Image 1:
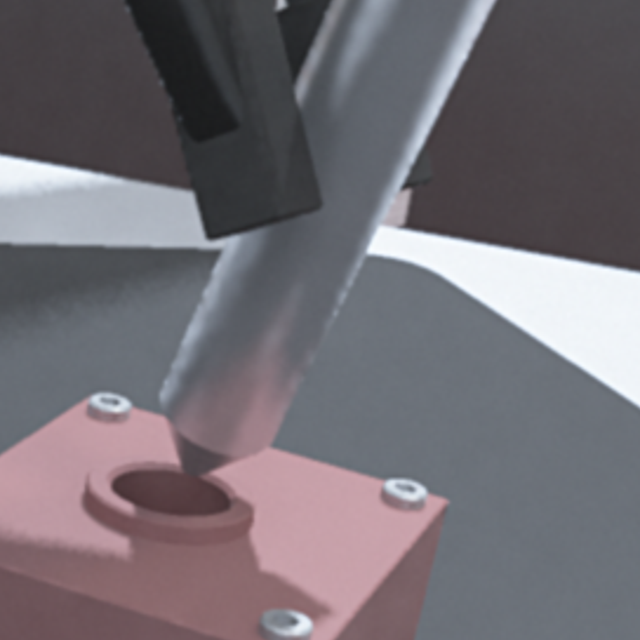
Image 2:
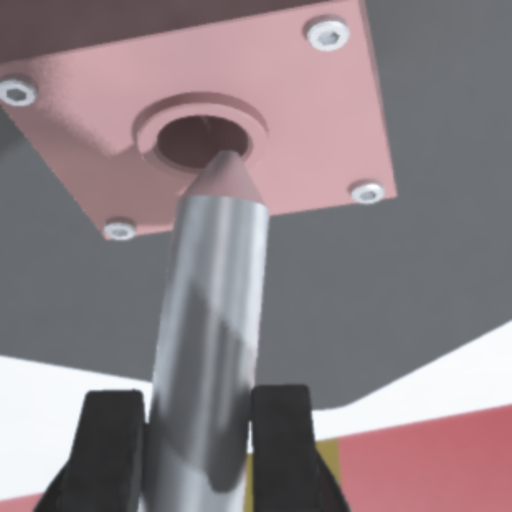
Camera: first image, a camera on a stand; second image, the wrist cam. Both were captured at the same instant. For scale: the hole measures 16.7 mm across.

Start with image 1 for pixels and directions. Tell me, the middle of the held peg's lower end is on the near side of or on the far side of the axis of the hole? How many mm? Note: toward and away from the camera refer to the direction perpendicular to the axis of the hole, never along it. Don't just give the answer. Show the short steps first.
Image 1: tip at (192, 467), hole at (171, 488)
Image 2: tip at (228, 153), hole at (202, 146)
Let g be the gap along the axis, d the offset away from image 1's camera, and s the offset to the right in image 1
s ≈ 2.3 mm
In image 1 it looks 3.2 mm out along the axis: 0.92 g + 0.38 d = 3.2
In image 2 it looks 4.6 mm across the axis (right is positive): 0.81 d + 0.58 s = 4.6
Solving: g = 1.8 mm, d = 4.0 mm
Answer: far side, 4.0 mm
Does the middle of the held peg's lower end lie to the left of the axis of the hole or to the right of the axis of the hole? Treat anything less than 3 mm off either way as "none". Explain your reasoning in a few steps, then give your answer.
Tip at (192, 467), hole at (171, 488)
Gap along the axis ≈ 1.8 mm
Pushed straight in, it lands at (190, 480)
Its miss has a component of 16.8 px right
Scale that way ≈ 7.27 px/mm
Offset = 16.8 / 7.27 = 2.3 mm
Answer: none
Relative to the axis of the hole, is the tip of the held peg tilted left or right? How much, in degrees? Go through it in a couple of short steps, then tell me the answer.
Tip at (192, 467)
50 mm back along its center line: (336, 162)
If it were straight, that would be at (255, 97)
The difference has a component of 87.6 px right
At about 8.17 px/mm, that's 87.6 / 8.17 = 10.7 mm
Its rear end leans asin(10.7 / 50) = 12° that way, so its tip points left
Answer: left, 12°
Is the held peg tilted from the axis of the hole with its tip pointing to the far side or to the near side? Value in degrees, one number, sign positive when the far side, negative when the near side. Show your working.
If it were straight, the held peg would be seen about 68° from end-on
It's seen about 53° from end-on
Its rear end leans 68 - 53 = 15° to the near side, so its tip points to the far side
Answer: 15
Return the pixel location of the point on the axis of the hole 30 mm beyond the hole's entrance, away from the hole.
(207, 274)
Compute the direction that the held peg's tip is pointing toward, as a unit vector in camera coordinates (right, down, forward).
[-0.32, 0.63, 0.71]
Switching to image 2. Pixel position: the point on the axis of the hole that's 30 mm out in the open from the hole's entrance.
(199, 300)
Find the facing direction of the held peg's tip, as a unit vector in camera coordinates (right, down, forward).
[0.09, -0.94, 0.33]
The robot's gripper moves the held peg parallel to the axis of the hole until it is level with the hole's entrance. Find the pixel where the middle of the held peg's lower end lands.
(228, 145)
